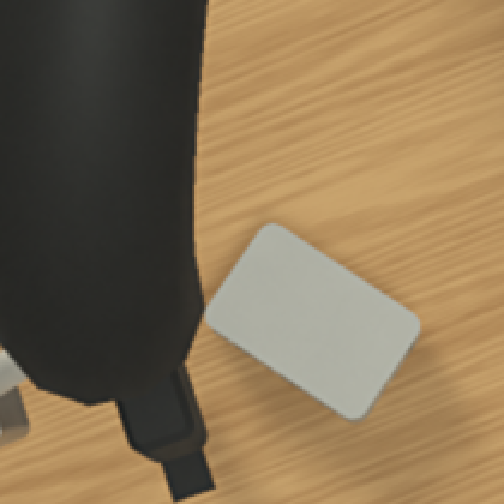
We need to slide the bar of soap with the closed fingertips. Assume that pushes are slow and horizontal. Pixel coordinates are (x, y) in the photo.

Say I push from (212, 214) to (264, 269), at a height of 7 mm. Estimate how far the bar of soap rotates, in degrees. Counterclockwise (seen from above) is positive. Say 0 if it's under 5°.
0
